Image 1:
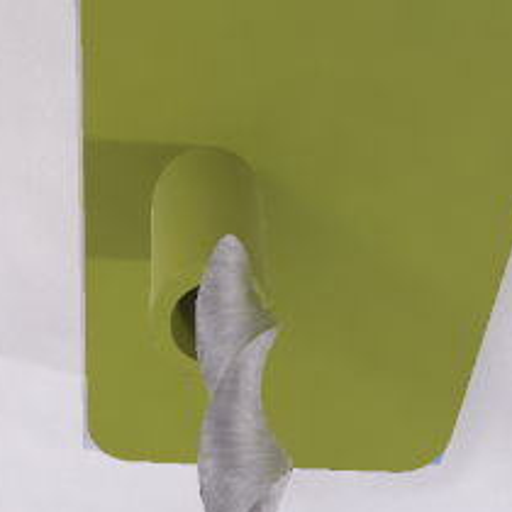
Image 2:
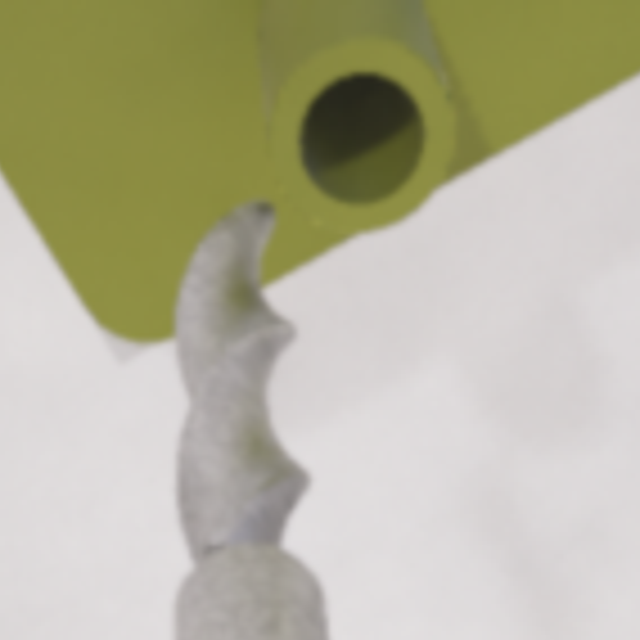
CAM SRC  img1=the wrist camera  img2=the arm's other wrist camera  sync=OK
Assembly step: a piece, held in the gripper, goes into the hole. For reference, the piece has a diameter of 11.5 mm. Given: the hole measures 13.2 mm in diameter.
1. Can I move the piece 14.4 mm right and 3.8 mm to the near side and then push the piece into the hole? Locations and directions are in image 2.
Yes. It's already straight, so go ahead.
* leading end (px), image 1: (233, 275)
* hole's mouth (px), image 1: (211, 324)
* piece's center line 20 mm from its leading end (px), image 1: (238, 360)
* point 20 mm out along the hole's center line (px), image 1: (214, 402)
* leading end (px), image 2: (231, 245)
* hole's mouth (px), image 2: (361, 139)
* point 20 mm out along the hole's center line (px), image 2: (375, 212)
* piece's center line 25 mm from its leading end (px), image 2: (237, 350)
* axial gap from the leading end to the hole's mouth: 12.5 mm
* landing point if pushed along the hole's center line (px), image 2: (229, 199)
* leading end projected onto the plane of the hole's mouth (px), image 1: (231, 227)
